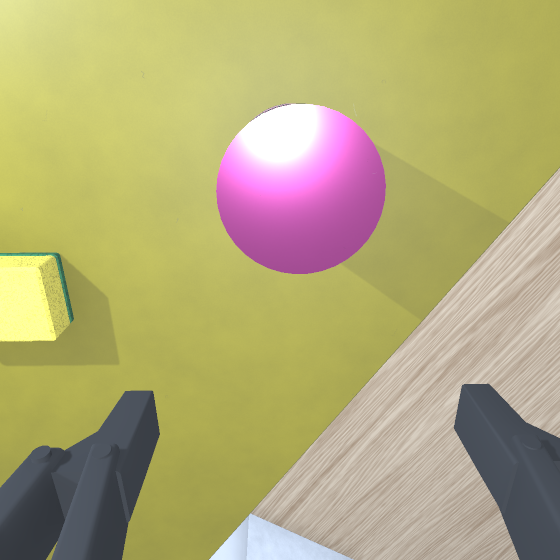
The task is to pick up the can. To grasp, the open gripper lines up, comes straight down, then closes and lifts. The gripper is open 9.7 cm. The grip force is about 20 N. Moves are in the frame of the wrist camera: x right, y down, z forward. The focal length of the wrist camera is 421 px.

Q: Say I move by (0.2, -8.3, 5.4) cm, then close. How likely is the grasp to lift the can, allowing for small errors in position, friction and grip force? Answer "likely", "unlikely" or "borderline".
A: likely

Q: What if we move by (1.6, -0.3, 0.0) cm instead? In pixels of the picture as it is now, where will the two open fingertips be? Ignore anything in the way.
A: (208, 404) and (508, 398)

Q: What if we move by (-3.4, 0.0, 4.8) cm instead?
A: (110, 378) and (333, 374)

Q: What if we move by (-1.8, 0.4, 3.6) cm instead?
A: (139, 394) and (376, 390)
